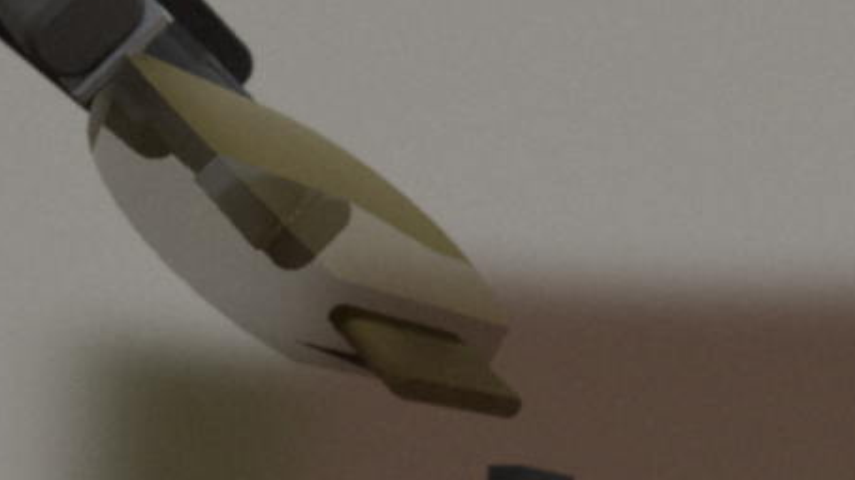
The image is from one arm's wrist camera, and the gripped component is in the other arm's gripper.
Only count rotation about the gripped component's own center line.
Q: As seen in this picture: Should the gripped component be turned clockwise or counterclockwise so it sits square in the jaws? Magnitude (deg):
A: Clockwise, 22°
